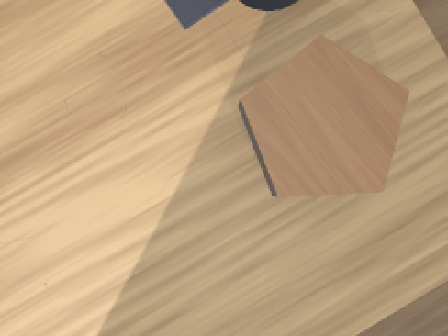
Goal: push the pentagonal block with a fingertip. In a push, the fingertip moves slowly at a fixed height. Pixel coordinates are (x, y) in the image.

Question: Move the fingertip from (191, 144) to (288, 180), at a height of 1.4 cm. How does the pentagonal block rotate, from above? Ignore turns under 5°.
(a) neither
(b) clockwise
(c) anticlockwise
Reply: c
